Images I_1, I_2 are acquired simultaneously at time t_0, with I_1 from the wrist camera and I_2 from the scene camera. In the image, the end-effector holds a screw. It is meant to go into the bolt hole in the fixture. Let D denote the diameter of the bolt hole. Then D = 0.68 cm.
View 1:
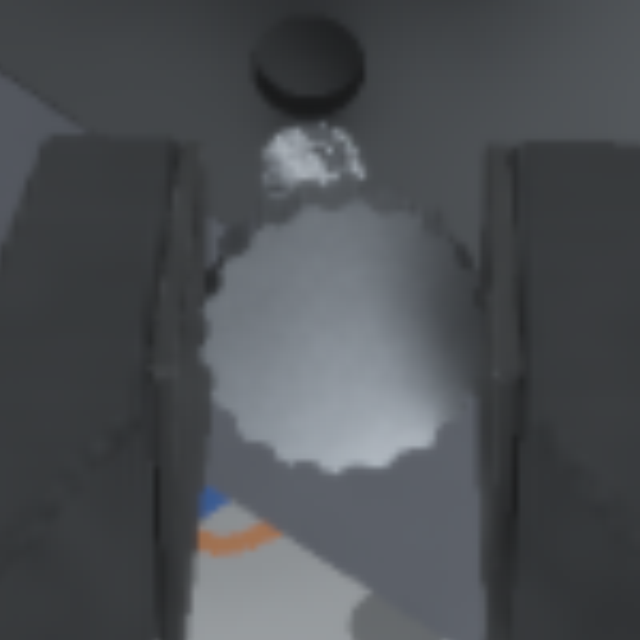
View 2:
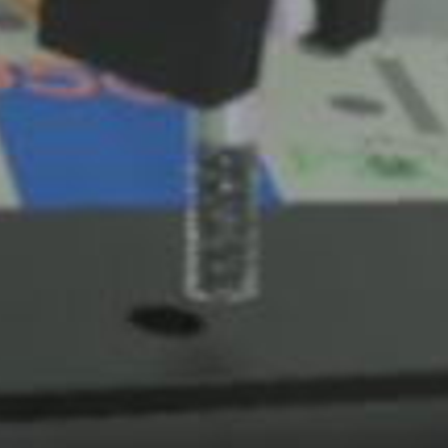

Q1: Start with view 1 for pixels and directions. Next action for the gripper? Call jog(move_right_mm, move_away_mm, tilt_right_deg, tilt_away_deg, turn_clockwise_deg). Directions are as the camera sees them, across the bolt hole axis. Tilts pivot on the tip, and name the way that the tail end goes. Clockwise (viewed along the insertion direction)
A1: jog(-0.5, -4.8, -5, 9, 0)
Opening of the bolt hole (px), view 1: (308, 67)
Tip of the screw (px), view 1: (310, 169)
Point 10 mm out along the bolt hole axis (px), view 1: (302, 144)
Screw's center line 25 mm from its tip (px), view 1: (342, 327)
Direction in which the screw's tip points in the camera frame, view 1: [-0.07, -0.32, 0.94]
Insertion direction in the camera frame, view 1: [0.03, -0.47, 0.88]
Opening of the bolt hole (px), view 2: (166, 320)
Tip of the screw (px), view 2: (221, 294)
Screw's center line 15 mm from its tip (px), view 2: (223, 116)
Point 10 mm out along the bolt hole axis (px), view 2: (178, 210)
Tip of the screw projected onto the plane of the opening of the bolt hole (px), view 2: (216, 336)
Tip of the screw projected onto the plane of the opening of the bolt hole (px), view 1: (312, 139)
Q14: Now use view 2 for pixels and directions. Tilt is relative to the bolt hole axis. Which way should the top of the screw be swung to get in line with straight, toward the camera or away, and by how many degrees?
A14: Toward the camera, 9°
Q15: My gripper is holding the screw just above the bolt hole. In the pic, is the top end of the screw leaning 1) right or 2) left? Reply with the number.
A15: 2
